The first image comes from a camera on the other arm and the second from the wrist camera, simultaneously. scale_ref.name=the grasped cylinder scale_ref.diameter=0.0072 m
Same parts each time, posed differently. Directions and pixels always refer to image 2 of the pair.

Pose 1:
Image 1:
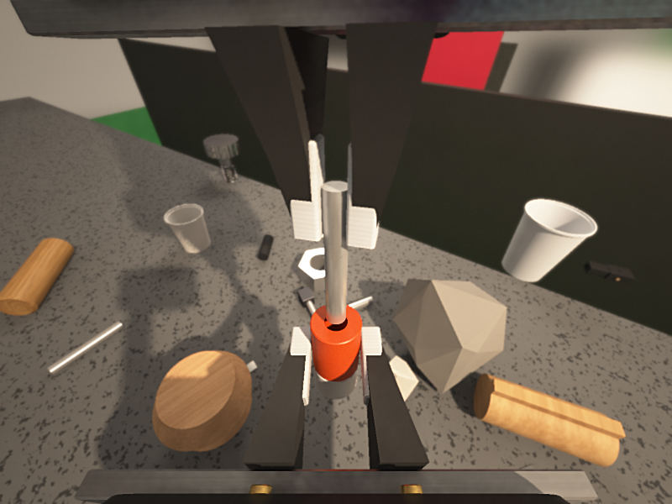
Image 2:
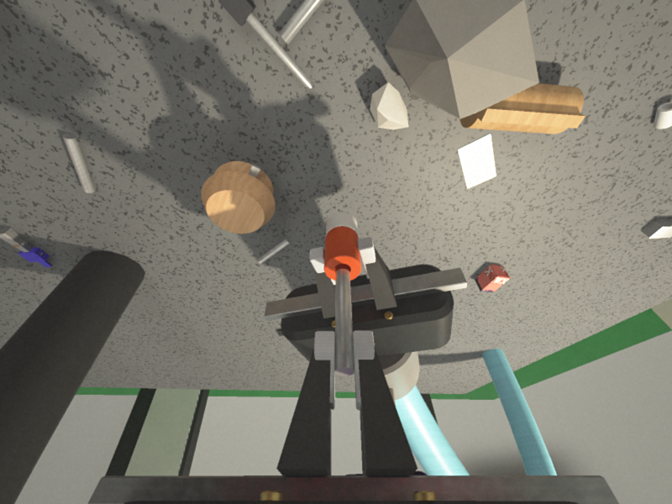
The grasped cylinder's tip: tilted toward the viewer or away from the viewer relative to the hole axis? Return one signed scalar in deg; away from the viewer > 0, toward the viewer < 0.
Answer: 0

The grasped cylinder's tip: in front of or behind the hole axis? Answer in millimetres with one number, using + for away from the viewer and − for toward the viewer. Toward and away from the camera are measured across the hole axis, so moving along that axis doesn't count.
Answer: 0

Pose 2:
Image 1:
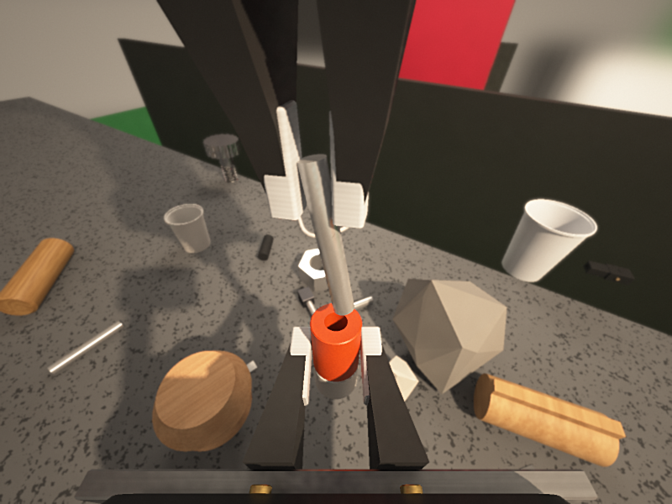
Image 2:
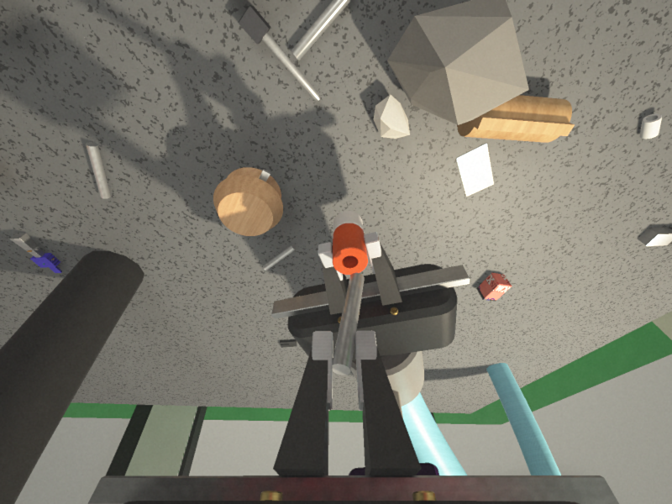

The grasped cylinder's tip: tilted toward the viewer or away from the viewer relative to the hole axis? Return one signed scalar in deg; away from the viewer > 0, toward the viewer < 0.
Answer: 1

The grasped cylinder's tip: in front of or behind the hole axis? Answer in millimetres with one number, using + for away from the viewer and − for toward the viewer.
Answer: 2

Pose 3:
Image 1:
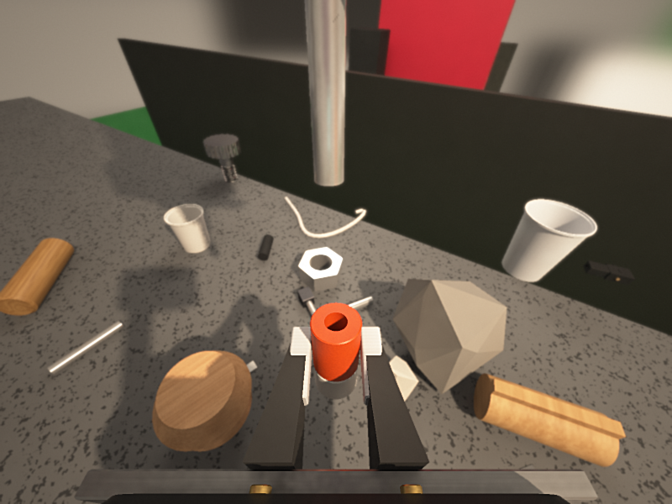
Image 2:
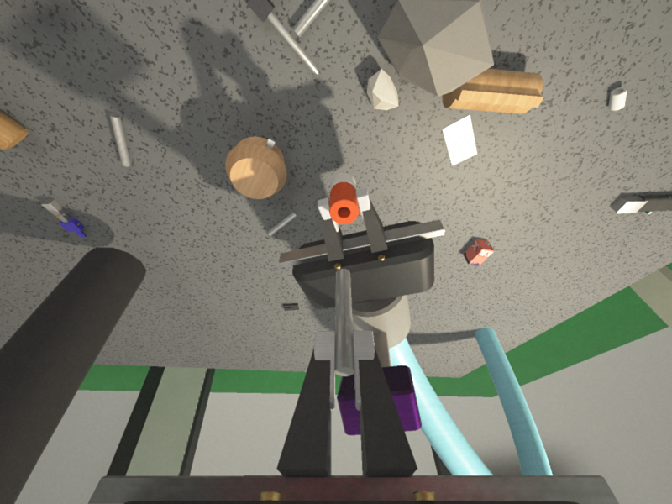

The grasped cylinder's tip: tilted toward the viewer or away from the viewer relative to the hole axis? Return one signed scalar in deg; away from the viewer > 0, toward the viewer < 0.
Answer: 0

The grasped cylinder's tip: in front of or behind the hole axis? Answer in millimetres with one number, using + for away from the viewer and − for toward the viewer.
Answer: 1

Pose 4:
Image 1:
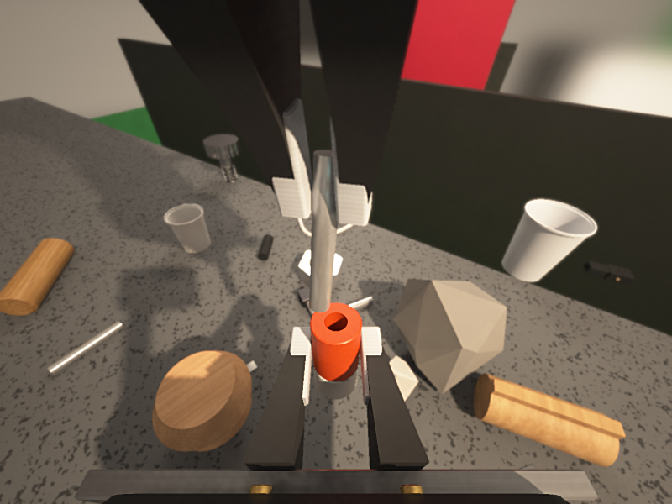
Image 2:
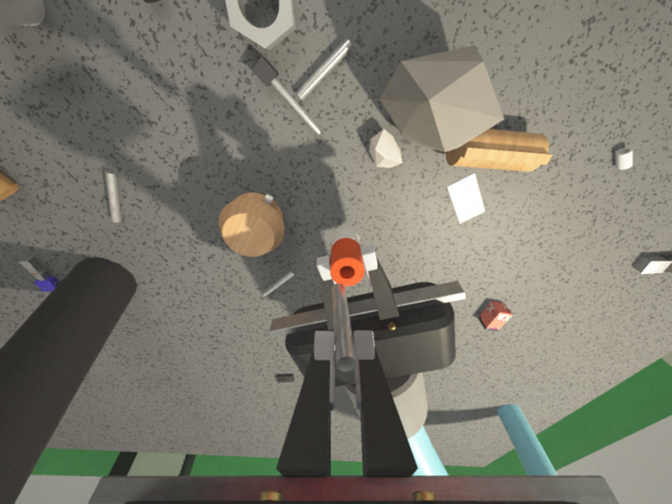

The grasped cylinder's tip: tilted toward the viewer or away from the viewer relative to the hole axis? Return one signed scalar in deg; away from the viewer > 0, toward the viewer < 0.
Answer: 4

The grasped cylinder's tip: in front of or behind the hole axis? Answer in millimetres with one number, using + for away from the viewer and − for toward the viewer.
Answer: 3

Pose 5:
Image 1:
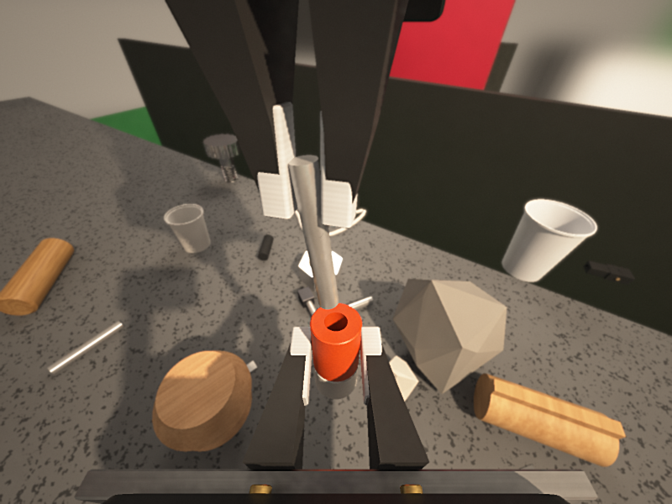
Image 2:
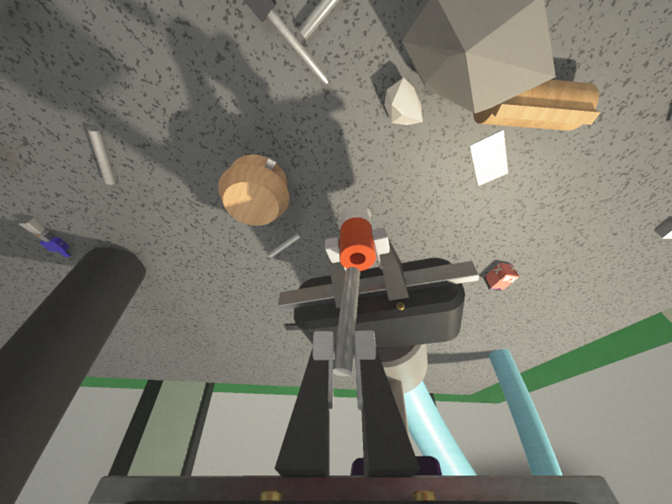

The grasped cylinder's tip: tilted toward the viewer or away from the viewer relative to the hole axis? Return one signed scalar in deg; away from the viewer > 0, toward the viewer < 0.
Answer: -2

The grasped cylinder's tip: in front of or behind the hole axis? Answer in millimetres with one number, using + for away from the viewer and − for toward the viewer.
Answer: 0

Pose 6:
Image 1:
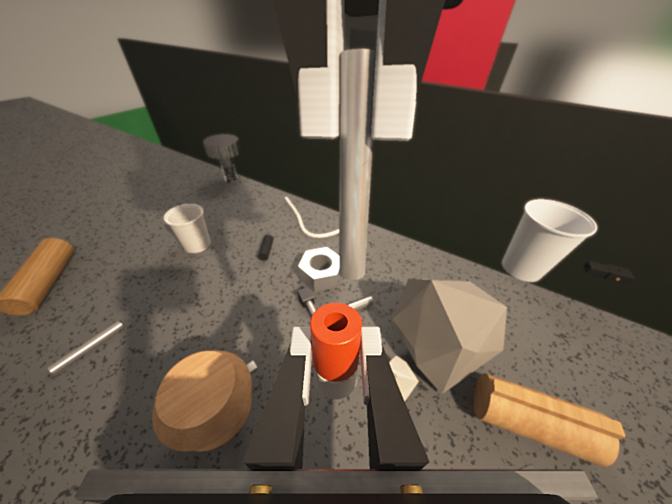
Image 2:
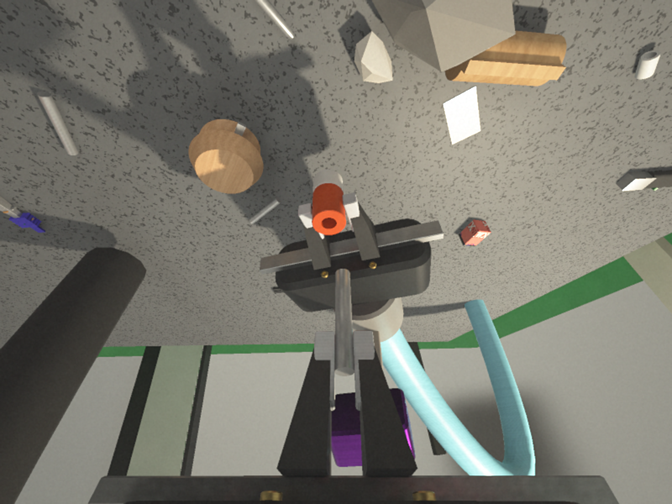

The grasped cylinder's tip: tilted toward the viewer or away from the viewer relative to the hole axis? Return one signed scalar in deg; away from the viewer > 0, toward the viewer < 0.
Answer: 8

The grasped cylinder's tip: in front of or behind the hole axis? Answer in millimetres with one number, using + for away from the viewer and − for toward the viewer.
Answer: 6
